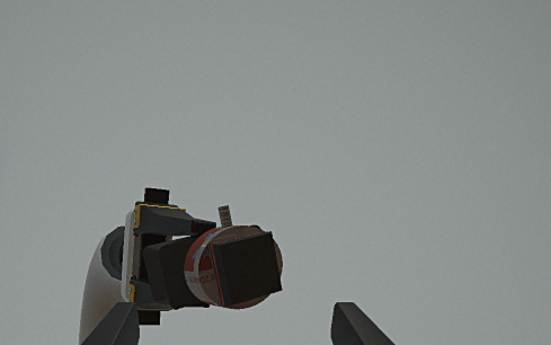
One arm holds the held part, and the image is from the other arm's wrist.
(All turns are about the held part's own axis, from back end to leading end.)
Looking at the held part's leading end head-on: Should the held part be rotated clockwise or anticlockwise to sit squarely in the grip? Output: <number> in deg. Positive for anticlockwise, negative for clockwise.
-17

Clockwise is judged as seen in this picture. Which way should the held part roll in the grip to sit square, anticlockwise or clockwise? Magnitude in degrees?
clockwise, 17°

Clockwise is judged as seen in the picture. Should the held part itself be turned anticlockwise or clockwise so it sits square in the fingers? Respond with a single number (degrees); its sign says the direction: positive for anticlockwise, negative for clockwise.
-17
